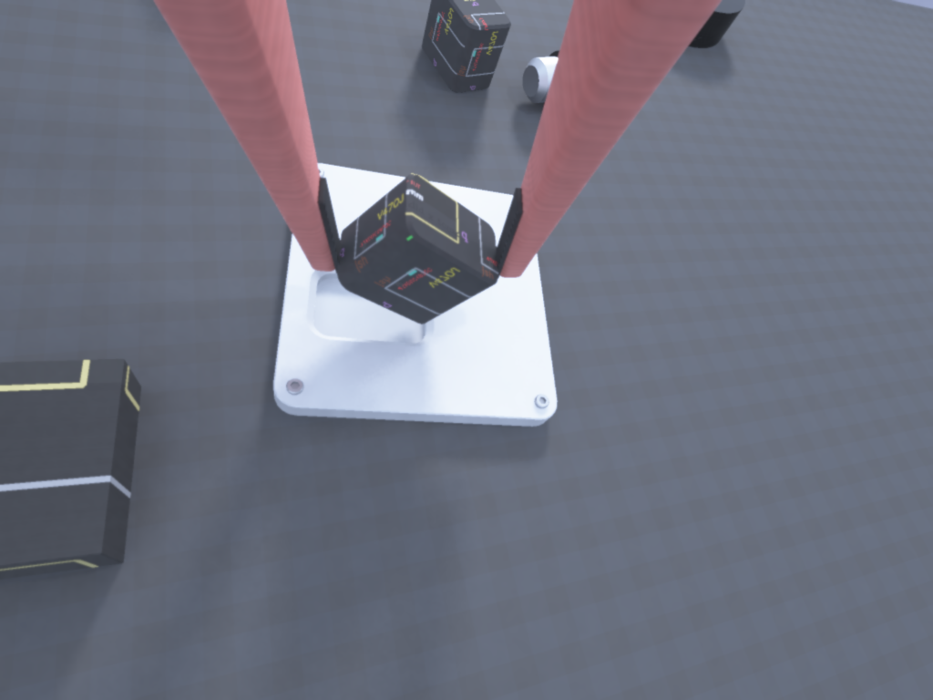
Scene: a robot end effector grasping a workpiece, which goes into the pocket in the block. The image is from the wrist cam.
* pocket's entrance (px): (372, 304)
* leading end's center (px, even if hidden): (384, 278)
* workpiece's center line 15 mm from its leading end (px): (420, 254)
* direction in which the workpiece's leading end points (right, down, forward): [-0.72, 0.34, 0.61]
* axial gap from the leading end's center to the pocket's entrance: 11.5 mm
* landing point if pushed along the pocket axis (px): (379, 300)
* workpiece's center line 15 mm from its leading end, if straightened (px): (392, 246)
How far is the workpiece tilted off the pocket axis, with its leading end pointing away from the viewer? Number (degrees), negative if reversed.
-5
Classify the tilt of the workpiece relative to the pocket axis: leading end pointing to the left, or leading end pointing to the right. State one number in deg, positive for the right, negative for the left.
-30
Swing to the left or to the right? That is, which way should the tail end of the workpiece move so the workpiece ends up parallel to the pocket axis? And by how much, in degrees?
30 deg left
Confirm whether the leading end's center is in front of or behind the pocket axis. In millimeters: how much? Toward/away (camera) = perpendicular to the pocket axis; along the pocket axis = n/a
2.0 mm behind
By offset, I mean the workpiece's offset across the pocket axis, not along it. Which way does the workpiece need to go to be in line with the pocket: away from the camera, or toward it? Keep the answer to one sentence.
It needs to go toward the camera.
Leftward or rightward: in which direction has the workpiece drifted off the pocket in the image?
Rightward
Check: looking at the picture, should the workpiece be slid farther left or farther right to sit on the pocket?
Farther left
